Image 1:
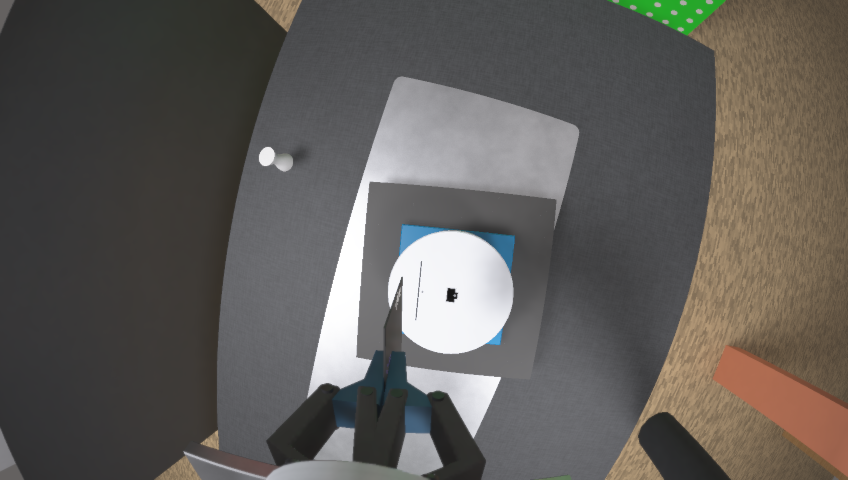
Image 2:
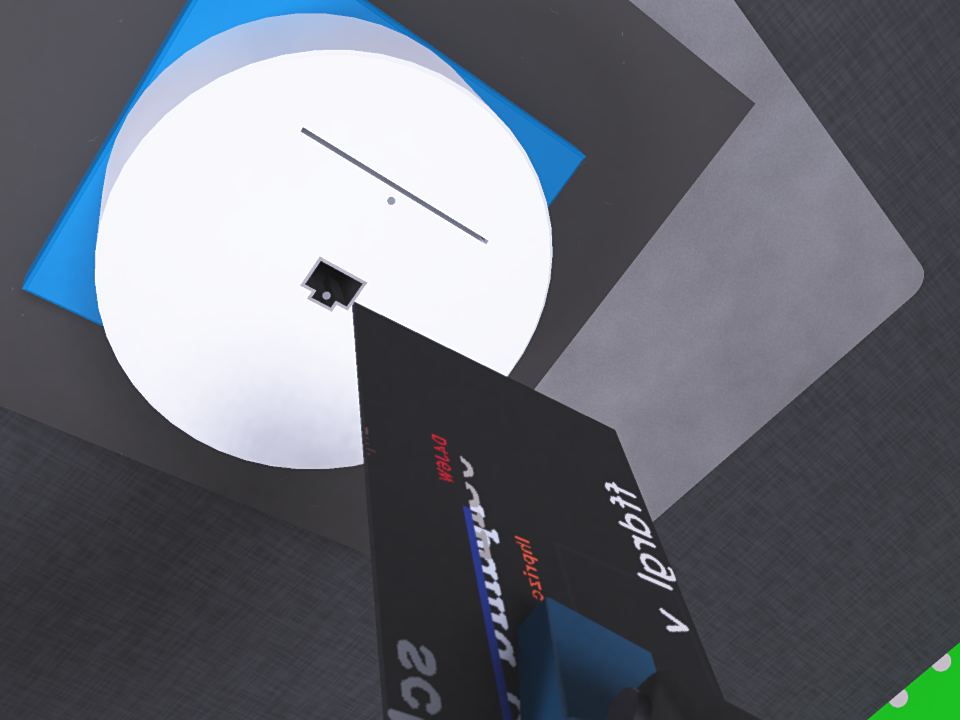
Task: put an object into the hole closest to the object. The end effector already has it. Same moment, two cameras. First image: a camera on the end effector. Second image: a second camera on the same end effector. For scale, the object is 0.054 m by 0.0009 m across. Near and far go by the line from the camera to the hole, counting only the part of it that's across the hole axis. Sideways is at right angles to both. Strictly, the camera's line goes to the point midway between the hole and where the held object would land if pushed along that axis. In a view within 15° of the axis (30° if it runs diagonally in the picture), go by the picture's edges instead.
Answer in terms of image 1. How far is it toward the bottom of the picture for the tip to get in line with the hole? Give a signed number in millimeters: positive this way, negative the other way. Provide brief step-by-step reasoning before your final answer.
Tip at (401, 317), hole at (418, 291)
Gap along the axis ≈ 86.1 mm
Pushed straight in, it lands at (420, 291)
Its miss has a component of 0.2 px toward the bottom of the picture
Scale that way ≈ 1.11 px/mm
Offset = 0.2 / 1.11 = 0.2 mm
Answer: -0.2

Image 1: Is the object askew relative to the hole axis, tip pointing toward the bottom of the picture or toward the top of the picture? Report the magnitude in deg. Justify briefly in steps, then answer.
Tip at (401, 317)
50 mm back along its center line: (393, 351)
If it were straight, that would be at (381, 344)
The difference has a component of 6.6 px toward the bottom of the picture
At about 1.87 px/mm, that's 6.6 / 1.87 = 3.5 mm
Its back end leans asin(3.5 / 50) = 4° that way, so its tip points toward the top of the picture
Answer: 4° up

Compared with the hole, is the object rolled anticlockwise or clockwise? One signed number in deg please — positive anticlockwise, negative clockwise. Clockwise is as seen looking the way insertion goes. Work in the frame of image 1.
3
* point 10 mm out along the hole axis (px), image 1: (416, 293)
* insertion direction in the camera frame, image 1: [0.13, -0.04, 0.99]
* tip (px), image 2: (491, 370)
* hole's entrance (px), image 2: (399, 188)
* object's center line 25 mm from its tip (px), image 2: (515, 462)
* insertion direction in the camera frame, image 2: [-0.26, -0.48, 0.84]
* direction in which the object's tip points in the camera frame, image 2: [-0.14, -0.54, 0.83]
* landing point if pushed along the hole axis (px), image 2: (395, 194)
